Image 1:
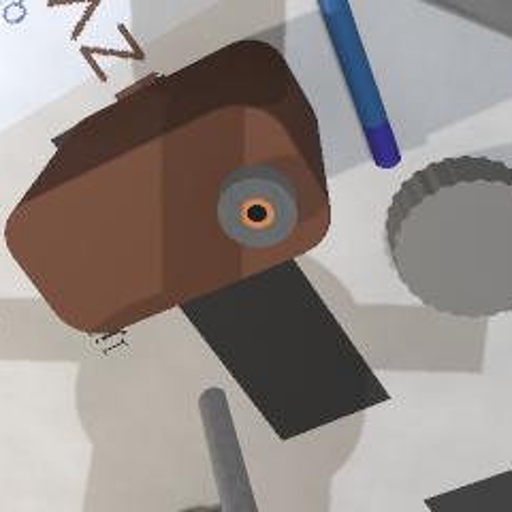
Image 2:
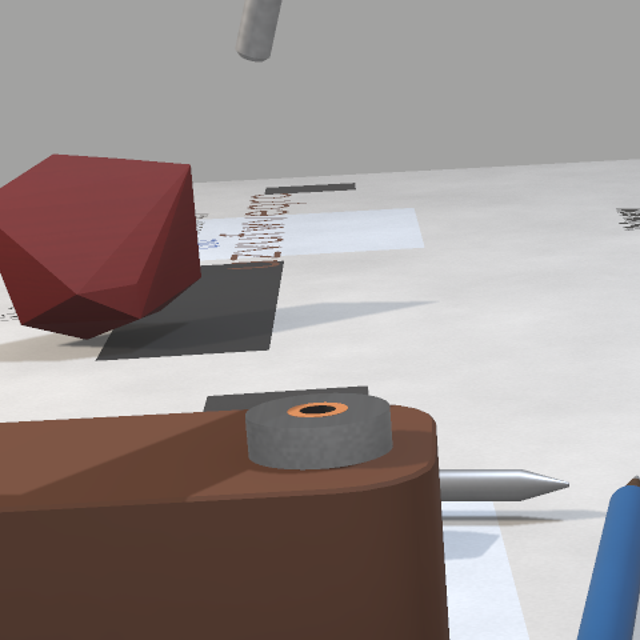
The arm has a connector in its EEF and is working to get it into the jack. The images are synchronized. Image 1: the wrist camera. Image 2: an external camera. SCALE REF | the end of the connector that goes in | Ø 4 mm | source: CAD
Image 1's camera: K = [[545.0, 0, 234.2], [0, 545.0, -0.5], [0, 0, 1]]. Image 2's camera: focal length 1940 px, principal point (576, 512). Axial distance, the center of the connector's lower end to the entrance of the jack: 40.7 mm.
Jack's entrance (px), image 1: (257, 213)
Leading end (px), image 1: (210, 395)
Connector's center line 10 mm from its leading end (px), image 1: (229, 470)
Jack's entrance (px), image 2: (317, 410)
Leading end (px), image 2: (251, 57)
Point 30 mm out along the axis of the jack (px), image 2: (297, 153)
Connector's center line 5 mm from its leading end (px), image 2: (260, 14)
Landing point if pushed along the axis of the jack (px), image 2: (281, 406)
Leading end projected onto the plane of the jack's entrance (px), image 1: (233, 212)
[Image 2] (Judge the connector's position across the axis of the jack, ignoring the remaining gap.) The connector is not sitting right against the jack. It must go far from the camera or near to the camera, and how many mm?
Near to the camera, by 3.0 mm.
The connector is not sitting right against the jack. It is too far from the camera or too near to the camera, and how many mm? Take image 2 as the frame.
Too far from the camera, by 3.0 mm.
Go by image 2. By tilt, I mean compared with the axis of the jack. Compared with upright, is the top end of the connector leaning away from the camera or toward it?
toward
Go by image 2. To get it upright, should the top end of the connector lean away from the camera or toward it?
away
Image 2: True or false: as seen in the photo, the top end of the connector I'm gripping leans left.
False
